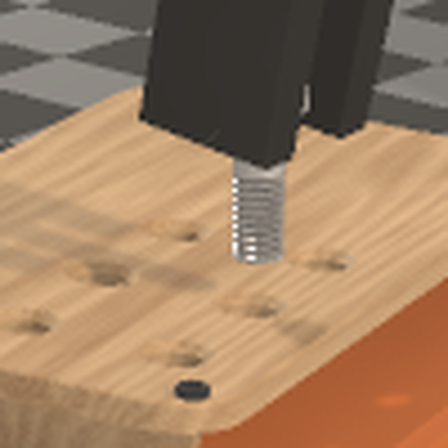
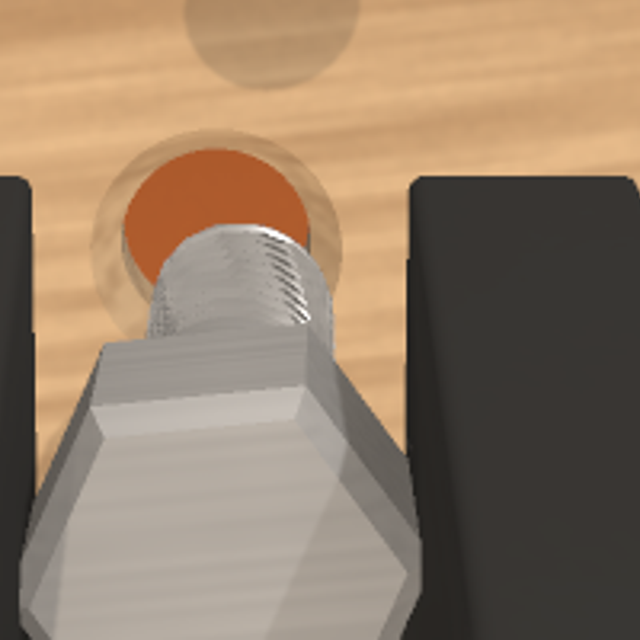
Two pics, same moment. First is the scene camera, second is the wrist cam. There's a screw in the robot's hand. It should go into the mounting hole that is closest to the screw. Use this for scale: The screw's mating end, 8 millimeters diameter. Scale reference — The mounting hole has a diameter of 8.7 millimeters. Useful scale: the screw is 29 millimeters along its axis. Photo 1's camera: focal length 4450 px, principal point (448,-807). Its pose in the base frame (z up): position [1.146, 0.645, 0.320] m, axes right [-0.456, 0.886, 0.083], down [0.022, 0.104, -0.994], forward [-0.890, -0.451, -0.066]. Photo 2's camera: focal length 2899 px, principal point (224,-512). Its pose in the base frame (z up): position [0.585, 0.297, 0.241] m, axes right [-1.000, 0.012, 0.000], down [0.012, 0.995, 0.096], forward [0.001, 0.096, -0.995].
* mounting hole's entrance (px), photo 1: (250,304)
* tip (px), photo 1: (257,256)
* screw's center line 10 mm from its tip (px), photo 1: (258,188)
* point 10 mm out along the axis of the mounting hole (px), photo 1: (255,237)
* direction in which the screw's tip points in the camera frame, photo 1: [-0.02, 1.00, 0.07]
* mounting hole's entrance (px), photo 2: (216,251)
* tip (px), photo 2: (242,310)
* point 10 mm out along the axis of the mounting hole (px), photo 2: (215,337)
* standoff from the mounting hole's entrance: 0.69 cm
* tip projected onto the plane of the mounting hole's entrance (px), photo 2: (241,252)
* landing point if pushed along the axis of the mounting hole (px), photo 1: (254,302)
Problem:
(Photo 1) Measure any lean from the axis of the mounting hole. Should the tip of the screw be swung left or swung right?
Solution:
It should be swung left.
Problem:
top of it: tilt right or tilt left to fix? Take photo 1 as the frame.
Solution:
right
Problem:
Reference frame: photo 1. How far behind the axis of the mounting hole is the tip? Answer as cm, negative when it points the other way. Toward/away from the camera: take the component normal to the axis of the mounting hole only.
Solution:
0.10
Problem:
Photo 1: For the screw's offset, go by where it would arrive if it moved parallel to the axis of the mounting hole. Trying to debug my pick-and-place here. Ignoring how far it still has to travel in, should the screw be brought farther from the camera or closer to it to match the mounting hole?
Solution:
Closer
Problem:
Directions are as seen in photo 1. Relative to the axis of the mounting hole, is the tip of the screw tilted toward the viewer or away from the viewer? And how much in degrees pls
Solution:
0°
